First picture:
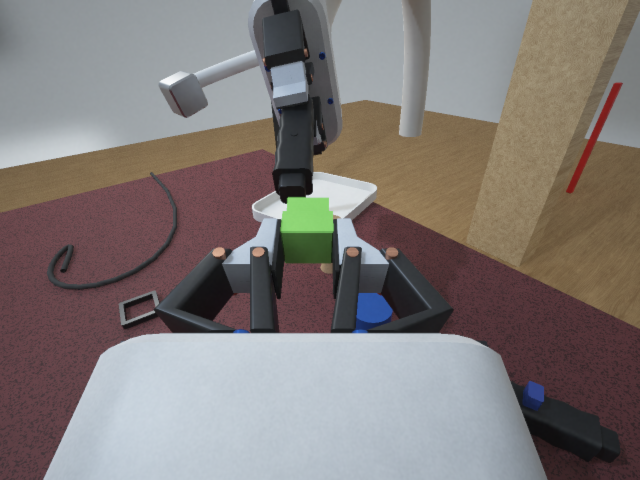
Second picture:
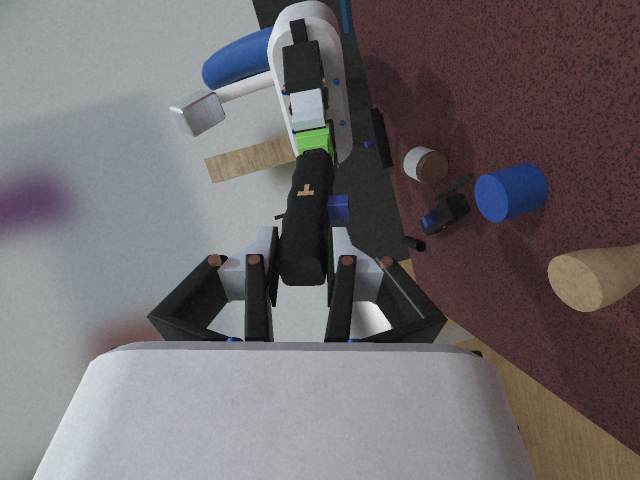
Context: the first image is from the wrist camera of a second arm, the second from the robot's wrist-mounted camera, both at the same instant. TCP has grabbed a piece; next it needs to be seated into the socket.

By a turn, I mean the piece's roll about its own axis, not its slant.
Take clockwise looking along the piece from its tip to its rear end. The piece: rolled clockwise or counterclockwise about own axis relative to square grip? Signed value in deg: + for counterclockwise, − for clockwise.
-10
